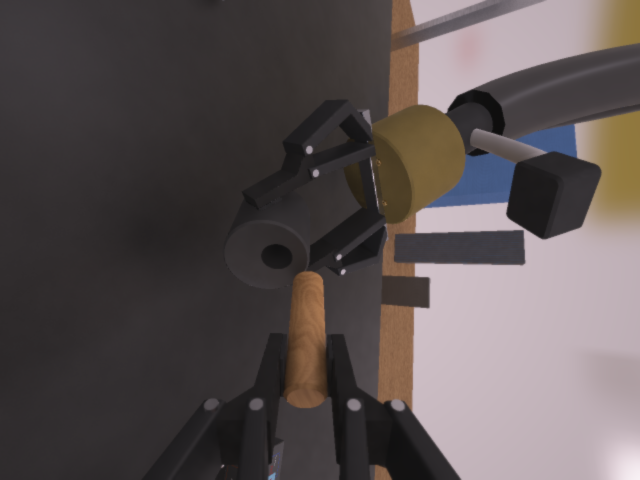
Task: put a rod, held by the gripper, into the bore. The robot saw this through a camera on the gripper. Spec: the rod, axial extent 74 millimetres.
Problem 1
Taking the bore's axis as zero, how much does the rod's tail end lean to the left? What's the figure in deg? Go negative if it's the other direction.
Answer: 0
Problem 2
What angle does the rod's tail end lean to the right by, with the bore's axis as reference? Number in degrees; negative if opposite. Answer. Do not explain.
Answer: 0
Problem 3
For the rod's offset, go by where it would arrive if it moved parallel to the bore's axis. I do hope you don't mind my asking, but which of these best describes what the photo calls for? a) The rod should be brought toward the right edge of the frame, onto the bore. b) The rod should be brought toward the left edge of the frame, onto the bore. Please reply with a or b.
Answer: b
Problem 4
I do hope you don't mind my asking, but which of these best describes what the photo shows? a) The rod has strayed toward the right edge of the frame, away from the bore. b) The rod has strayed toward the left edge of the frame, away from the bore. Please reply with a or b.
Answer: a
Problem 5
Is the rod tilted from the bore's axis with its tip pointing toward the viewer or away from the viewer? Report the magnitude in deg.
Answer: 0 degrees
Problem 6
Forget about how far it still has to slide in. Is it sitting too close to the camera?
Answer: No
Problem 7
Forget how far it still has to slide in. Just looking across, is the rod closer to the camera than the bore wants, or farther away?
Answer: farther away
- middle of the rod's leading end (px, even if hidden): (308, 281)
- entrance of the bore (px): (276, 257)
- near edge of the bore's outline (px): (277, 244)
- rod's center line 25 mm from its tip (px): (307, 310)
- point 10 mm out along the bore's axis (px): (275, 267)
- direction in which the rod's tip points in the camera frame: [-0.01, -0.56, 0.83]
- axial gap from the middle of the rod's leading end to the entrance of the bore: 3.9 mm
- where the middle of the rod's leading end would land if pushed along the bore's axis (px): (308, 277)
